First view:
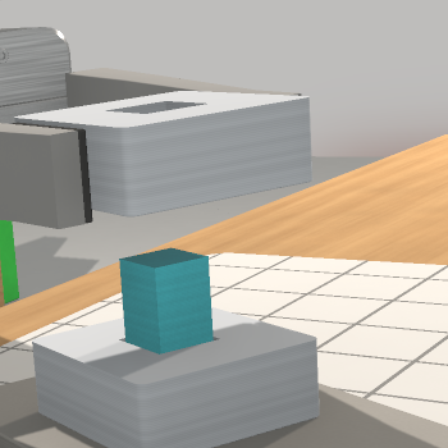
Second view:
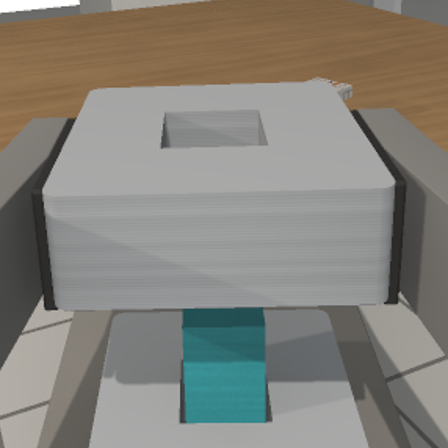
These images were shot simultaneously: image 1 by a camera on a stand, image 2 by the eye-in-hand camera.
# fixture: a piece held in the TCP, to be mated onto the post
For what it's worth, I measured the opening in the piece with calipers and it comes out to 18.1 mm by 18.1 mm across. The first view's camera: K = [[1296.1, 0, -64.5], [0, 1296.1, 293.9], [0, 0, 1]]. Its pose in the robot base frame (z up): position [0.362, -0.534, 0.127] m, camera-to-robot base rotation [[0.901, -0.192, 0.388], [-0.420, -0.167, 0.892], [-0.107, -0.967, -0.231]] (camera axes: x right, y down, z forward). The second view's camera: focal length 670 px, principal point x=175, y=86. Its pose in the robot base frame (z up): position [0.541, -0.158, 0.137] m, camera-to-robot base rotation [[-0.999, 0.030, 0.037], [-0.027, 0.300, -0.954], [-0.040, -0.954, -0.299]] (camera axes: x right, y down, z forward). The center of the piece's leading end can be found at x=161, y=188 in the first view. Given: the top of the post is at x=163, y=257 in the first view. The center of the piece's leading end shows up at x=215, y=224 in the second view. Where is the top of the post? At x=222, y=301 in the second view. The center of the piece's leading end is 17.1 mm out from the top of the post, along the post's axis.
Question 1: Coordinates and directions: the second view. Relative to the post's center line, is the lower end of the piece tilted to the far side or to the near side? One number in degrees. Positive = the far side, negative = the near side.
0
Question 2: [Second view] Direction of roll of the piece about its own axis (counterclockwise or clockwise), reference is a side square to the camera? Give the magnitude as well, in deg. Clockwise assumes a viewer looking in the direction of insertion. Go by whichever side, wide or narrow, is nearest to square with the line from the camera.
counterclockwise, 1 degree
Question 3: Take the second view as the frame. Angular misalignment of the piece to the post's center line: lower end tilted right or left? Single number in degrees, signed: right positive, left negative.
0
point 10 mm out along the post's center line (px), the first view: x=160, y=217
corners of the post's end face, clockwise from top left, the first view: x=119, y=258, x=171, y=247, x=208, y=256, x=154, y=268
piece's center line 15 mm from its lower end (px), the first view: x=157, y=126
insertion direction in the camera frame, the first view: [0.11, 0.97, 0.23]
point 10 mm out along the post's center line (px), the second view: x=221, y=257
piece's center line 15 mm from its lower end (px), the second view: x=213, y=151
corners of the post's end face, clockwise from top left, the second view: x=183, y=279, x=258, y=278, x=265, y=326, x=182, y=327
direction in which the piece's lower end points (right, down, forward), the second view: [0.04, 0.95, 0.30]
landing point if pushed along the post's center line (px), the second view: x=217, y=302
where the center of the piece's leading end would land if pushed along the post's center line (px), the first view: x=166, y=256
